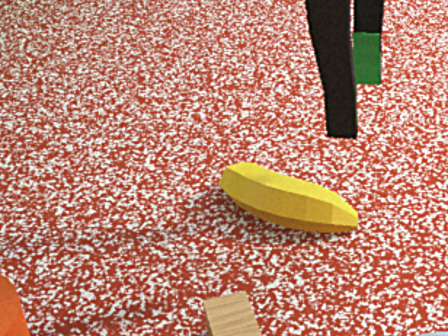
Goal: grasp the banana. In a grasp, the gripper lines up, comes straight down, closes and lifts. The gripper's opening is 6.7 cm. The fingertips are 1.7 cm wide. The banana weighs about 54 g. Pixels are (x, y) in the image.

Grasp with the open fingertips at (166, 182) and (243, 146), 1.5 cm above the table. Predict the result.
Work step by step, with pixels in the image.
Way in: clear.
Between the pads: nothing. They close 0.9 cm to the side of it.
Answer: The fingers miss it, and close on air.
